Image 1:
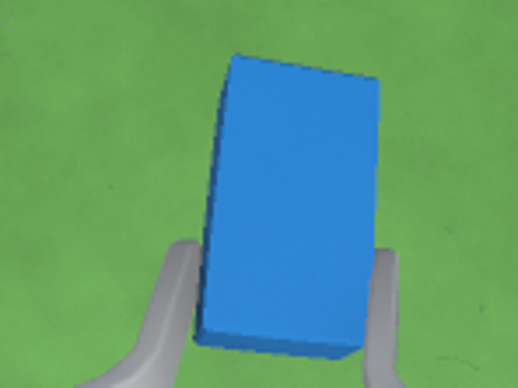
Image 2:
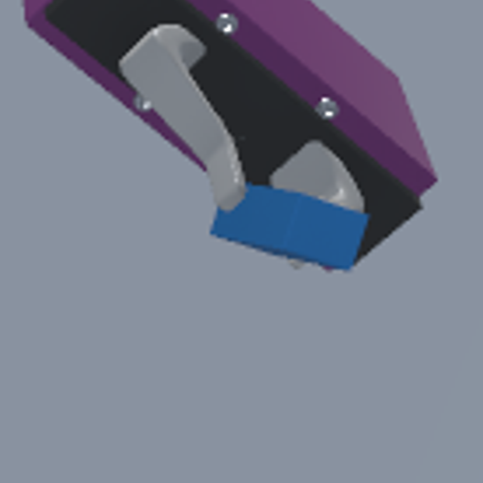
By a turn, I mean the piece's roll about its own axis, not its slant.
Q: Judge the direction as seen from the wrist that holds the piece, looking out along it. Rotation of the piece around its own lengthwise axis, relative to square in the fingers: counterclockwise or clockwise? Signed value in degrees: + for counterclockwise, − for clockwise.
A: -19
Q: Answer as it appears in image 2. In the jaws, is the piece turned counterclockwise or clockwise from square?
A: counterclockwise
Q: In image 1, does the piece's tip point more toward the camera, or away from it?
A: away
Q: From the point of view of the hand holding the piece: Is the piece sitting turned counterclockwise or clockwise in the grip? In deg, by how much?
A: clockwise, 19°
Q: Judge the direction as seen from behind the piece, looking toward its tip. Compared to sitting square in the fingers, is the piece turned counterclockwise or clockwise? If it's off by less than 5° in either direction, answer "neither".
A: clockwise
